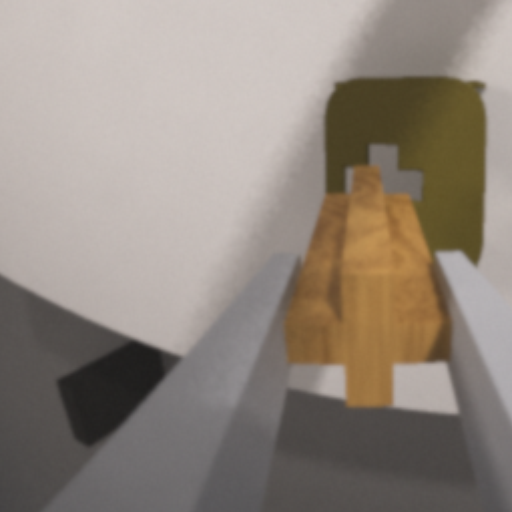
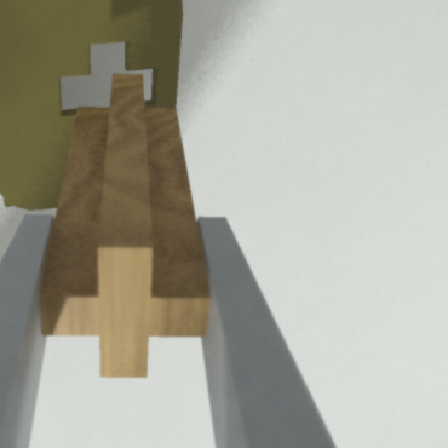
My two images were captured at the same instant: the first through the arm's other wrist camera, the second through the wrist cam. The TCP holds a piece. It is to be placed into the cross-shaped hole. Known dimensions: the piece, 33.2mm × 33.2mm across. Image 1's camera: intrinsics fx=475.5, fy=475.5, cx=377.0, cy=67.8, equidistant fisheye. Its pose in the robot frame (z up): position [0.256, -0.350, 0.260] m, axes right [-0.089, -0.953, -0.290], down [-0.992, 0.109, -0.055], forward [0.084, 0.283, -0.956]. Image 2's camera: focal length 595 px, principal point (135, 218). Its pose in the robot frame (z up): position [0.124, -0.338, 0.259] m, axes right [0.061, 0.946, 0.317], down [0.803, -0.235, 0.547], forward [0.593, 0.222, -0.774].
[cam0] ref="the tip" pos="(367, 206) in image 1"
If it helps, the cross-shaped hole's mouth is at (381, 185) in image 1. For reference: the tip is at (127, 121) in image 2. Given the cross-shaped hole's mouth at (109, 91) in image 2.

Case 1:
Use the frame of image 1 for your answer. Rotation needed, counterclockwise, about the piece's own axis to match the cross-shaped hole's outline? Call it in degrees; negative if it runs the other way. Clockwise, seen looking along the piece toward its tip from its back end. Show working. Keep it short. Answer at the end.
Across its tip, its midline runs from (325, 205) to (408, 205)
Matched to the cross-shaped hole, that would run from (325, 205) to (408, 205)
So it's rolled about 0°
=> 0
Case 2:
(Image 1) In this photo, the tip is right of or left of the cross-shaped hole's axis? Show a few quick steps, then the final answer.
Tip at (367, 206), cross-shaped hole at (381, 185)
Gap along the axis ≈ 31.9 mm
Pushed straight in, it lands at (388, 190)
Its miss has a component of 6.6 px right
Scale that way ≈ 2.08 px/mm
Offset = 6.6 / 2.08 = 3.2 mm
=> Right
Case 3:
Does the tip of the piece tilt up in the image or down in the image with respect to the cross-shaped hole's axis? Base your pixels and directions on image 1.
Up
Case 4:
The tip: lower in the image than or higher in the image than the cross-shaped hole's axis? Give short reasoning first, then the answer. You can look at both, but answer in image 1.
Tip at (367, 206), cross-shaped hole at (381, 185)
Gap along the axis ≈ 31.9 mm
Pushed straight in, it lands at (388, 190)
Its miss has a component of 5.4 px down in the image
Scale that way ≈ 2.1 px/mm
Offset = 5.4 / 2.1 = 2.6 mm
=> Lower
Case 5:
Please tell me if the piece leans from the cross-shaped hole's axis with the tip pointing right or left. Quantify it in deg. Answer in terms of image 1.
Left, 18 deg
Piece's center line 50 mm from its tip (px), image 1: (367, 252)
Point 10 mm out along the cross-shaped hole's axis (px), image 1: (375, 189)
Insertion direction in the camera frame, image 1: [0.29, 0.05, 0.96]
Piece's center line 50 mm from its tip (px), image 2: (126, 191)
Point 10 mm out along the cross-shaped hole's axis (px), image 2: (117, 101)
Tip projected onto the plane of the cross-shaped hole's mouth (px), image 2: (101, 86)
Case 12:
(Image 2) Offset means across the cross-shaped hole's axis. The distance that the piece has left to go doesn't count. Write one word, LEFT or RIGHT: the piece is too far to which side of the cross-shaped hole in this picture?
LEFT
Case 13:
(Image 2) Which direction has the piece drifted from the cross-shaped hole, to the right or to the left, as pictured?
It has drifted to the left.
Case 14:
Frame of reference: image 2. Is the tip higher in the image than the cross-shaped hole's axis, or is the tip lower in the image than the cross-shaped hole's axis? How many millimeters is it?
Higher, 2.7 mm
